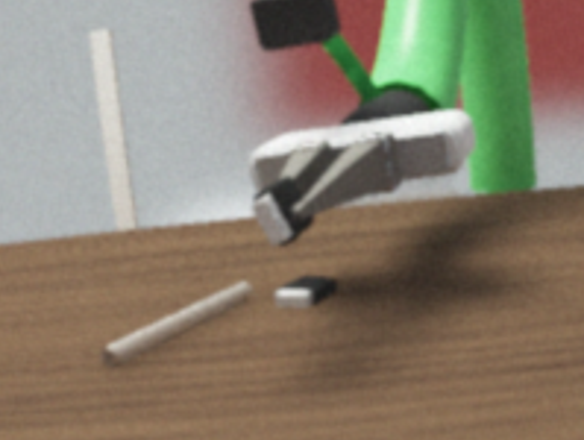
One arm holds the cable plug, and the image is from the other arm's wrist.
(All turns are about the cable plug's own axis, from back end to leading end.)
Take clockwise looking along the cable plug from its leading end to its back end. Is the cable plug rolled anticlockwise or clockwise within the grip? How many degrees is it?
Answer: 20° anticlockwise
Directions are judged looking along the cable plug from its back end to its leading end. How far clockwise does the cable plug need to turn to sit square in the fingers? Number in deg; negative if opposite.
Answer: -20
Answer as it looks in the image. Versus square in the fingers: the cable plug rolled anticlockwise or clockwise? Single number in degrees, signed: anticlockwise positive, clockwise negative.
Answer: 20
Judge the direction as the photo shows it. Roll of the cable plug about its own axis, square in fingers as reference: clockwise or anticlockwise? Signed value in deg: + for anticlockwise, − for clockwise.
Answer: 20
